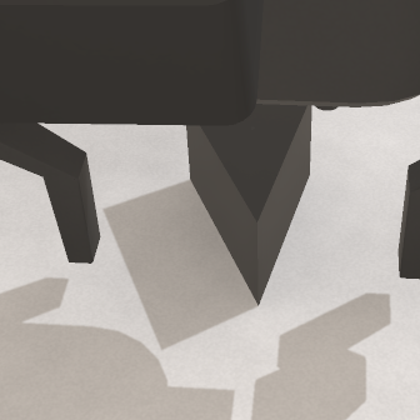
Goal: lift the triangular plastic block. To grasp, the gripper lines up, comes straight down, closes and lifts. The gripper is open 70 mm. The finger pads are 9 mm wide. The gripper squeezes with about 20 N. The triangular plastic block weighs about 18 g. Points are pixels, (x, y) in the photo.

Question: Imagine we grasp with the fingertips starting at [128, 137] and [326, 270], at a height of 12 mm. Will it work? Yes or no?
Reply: Yes
